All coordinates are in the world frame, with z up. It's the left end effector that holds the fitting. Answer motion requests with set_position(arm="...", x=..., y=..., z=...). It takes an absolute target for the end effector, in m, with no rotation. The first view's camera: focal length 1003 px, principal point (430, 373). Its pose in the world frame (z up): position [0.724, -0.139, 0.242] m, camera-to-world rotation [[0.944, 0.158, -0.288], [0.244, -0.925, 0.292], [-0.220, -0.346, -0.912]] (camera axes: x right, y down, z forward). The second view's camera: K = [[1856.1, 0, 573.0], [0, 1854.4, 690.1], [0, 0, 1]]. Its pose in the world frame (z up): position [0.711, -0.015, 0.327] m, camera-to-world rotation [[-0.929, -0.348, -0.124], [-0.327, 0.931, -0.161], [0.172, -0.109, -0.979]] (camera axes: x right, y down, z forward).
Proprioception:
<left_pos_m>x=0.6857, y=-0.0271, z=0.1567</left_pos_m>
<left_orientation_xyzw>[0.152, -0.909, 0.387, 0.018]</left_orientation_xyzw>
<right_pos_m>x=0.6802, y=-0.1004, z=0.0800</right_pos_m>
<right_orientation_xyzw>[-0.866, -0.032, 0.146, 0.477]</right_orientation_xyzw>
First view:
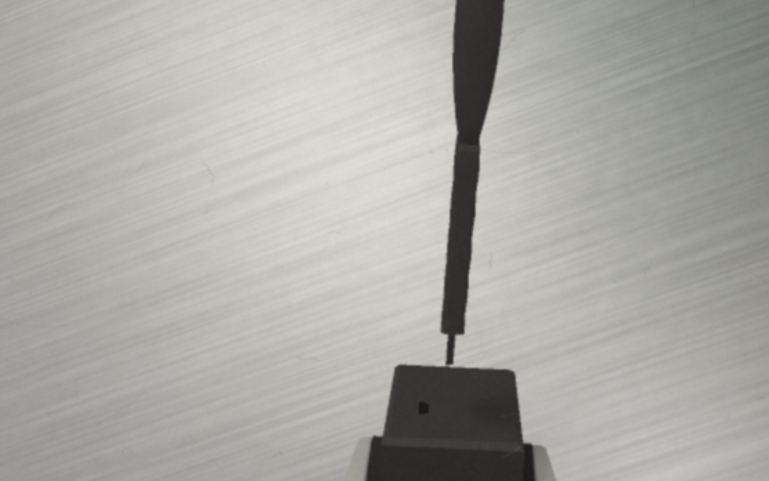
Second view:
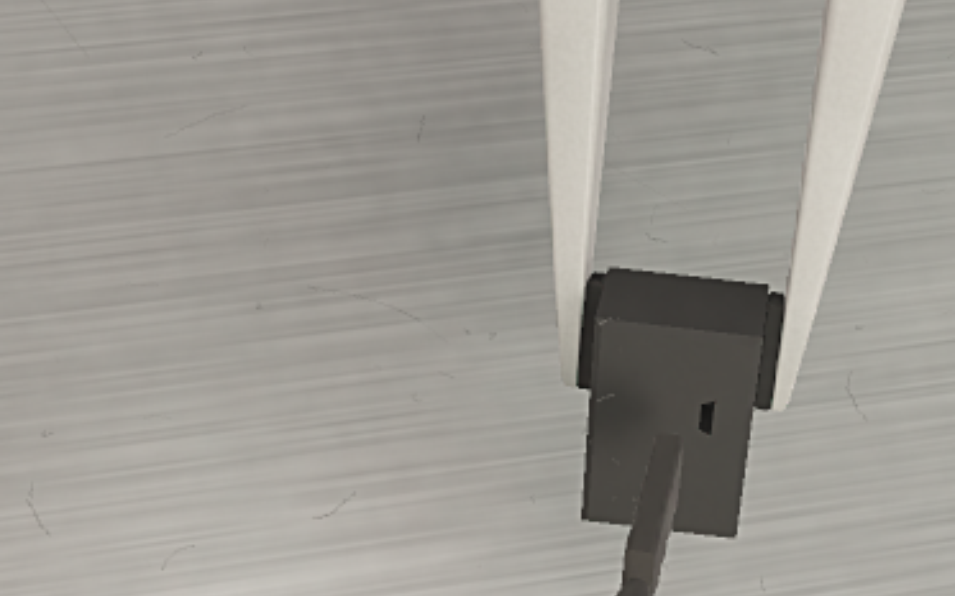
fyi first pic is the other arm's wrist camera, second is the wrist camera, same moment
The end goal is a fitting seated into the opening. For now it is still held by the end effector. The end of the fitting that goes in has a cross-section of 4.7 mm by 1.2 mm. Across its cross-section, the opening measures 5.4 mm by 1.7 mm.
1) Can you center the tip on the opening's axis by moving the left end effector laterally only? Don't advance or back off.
set_position(arm="left", x=0.6820, y=-0.0277, z=0.1574)
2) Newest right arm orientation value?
[-0.866, -0.032, 0.146, 0.477]
